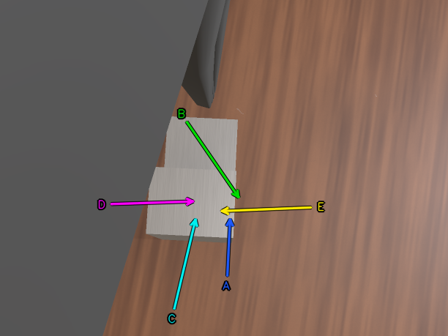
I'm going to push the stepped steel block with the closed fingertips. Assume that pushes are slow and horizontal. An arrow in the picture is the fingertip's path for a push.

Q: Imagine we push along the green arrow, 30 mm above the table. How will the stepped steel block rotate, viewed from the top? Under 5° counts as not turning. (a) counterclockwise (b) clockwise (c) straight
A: b
